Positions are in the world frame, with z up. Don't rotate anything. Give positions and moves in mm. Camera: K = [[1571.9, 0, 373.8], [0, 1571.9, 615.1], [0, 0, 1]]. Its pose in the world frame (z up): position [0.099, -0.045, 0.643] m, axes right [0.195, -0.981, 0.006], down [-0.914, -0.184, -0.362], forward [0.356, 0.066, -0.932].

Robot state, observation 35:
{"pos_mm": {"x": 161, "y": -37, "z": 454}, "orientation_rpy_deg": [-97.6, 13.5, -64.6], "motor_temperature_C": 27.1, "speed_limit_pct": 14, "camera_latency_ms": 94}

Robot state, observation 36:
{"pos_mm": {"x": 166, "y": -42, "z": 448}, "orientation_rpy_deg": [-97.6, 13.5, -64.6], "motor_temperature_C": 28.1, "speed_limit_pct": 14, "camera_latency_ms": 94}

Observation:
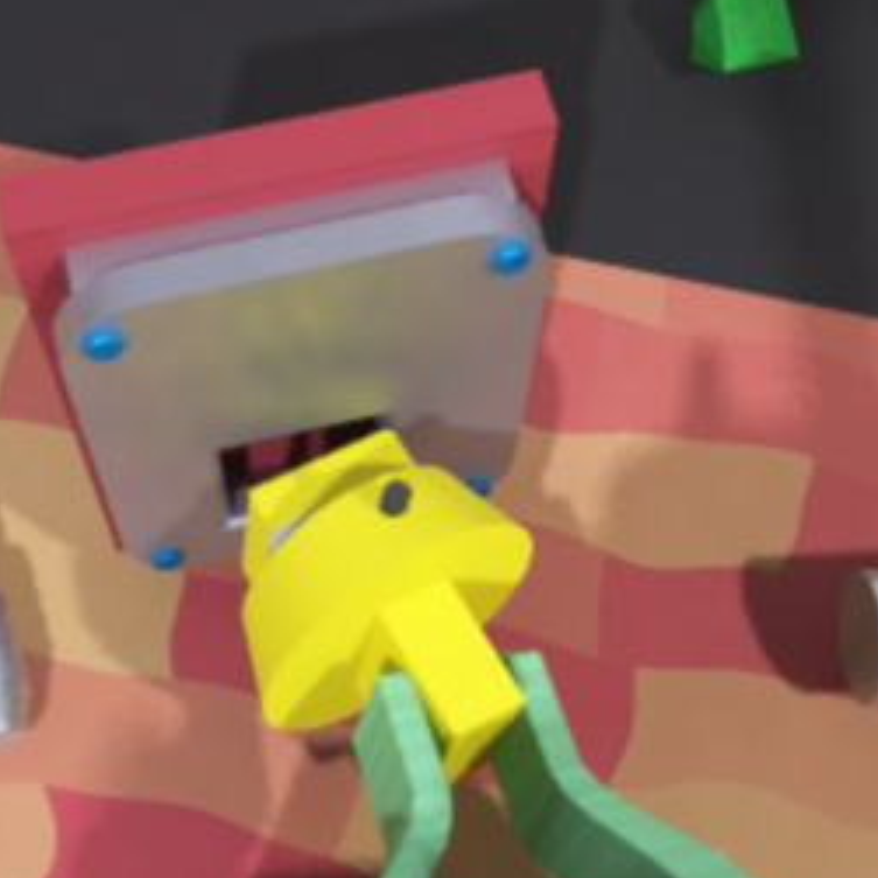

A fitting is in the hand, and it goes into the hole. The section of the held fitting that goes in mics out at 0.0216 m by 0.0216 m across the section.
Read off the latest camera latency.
94 ms
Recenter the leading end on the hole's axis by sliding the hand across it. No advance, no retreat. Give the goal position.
{"x": 166, "y": -42, "z": 448}
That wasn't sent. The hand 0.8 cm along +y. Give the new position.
{"x": 166, "y": -34, "z": 448}
